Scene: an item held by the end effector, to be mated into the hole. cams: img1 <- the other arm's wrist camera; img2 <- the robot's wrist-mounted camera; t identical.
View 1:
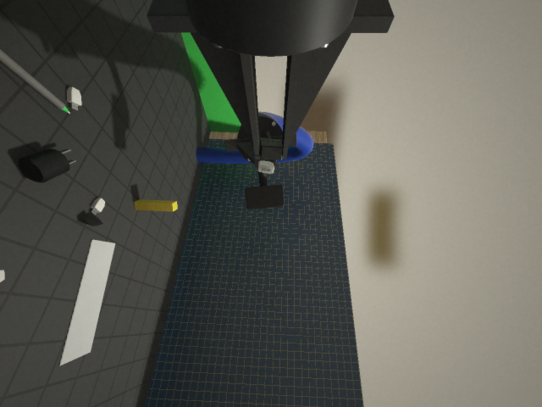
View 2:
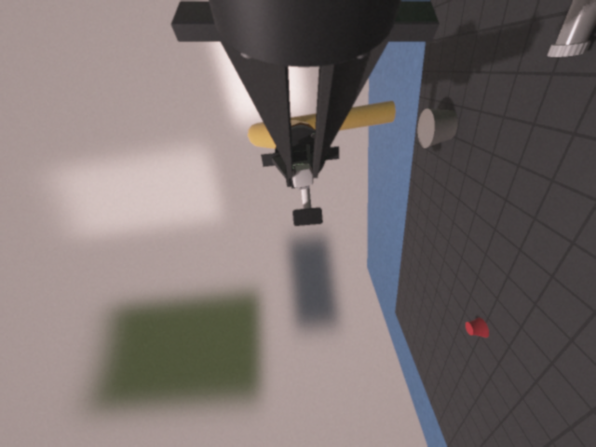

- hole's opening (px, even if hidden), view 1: (269, 144)
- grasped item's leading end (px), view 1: (266, 172)
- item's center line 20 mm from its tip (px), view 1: (265, 164)
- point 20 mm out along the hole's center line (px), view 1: (268, 139)
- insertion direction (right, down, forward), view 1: [0.08, 0.50, -0.86]
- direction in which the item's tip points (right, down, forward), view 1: [0.06, 0.50, -0.86]
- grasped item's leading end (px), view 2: (303, 188)
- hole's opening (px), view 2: (298, 166)
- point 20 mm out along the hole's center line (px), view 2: (297, 148)
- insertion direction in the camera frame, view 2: [0.02, 0.39, 0.92]
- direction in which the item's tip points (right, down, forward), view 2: [0.04, 0.39, 0.92]
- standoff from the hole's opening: 5 mm
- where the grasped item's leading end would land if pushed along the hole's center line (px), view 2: (303, 191)
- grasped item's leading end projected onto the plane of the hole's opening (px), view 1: (266, 174)
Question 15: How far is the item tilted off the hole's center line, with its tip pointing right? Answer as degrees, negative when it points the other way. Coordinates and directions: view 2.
1
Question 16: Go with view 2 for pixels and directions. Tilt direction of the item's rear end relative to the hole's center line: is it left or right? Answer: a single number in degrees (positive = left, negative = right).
1
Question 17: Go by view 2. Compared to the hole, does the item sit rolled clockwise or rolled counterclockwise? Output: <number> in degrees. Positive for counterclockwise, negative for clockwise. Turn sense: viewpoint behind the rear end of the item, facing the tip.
3
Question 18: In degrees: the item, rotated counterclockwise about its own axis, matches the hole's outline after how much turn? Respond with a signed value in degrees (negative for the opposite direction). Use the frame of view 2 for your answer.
-3
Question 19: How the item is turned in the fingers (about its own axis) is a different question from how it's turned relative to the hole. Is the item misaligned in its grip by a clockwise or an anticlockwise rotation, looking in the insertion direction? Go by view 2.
Anticlockwise
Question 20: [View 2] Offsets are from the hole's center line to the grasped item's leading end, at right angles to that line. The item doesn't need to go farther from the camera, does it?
Yes, it does.
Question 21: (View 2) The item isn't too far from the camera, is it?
No, it isn't.
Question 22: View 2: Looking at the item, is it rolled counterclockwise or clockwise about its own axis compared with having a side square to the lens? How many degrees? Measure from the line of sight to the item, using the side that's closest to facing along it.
Can't tell exactly from this view: somewhere between 9 degrees clockwise and 19 degrees counterclockwise. A closer look or another angle would help.
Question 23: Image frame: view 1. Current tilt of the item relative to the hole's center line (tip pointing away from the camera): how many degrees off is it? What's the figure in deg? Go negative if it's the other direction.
0
